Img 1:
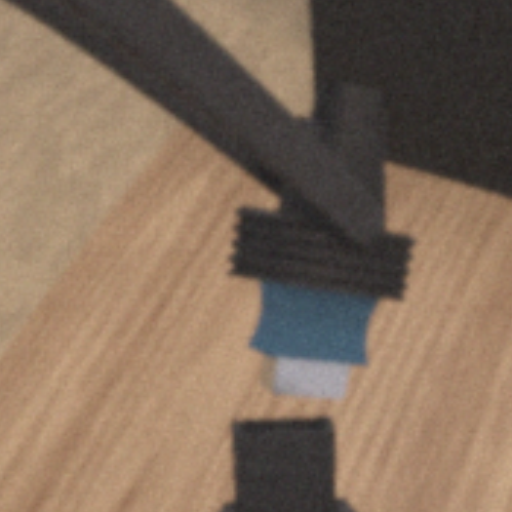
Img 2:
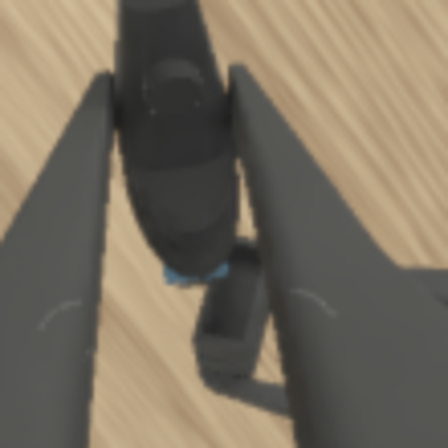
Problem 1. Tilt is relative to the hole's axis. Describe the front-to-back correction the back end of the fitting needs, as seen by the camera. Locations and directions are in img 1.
Leaning toward the camera
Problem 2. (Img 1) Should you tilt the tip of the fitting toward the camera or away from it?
away
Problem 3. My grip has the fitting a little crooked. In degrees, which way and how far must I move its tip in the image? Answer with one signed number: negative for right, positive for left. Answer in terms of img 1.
-12°
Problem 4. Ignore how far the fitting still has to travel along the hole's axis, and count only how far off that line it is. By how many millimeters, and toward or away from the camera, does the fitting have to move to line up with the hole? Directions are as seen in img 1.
7.9 mm toward the camera.
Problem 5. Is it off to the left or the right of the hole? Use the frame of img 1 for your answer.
right
